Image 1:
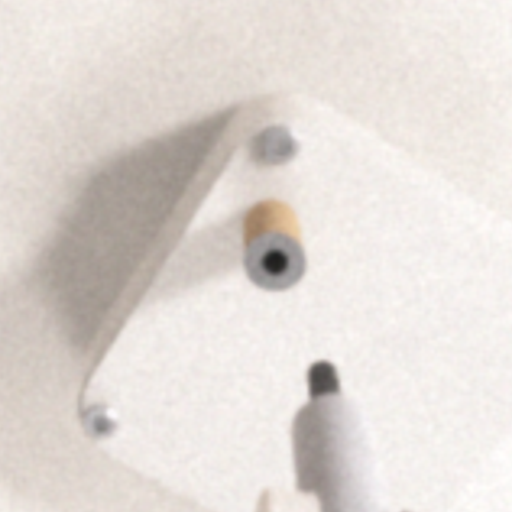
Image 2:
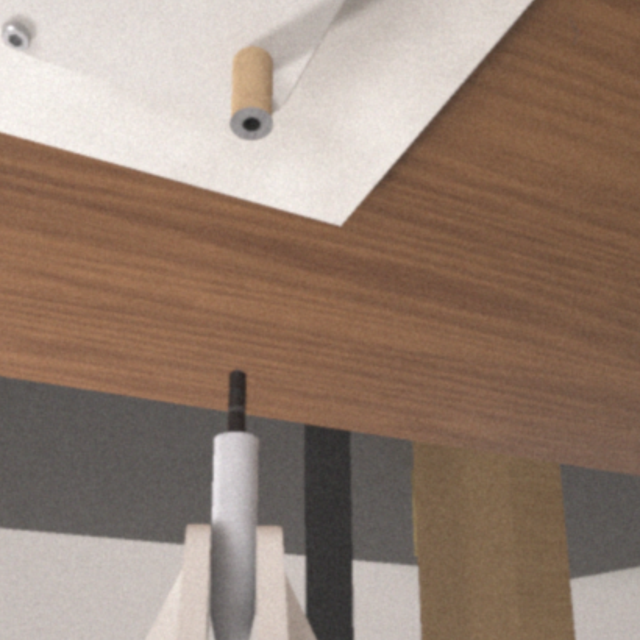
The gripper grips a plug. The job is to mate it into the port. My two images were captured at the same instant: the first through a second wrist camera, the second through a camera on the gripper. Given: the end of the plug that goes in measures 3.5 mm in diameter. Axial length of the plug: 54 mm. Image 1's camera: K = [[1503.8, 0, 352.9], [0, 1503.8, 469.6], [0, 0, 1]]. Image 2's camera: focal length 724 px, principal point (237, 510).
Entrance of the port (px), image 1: (275, 262)
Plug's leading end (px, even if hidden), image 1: (321, 372)
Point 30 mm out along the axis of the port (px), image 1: (284, 348)
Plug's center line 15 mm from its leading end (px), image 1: (331, 435)
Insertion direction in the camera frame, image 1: [-0.08, -0.47, 0.88]
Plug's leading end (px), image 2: (237, 372)
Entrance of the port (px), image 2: (251, 124)
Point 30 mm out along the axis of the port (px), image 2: (249, 254)
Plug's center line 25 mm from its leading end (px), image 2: (235, 495)
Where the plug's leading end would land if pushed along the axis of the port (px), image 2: (242, 149)
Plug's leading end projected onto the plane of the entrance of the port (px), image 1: (297, 217)
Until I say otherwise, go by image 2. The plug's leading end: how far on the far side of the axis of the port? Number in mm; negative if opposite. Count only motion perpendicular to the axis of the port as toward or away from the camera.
7
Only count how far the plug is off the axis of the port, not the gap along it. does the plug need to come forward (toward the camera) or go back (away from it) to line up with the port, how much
forward, 7 mm
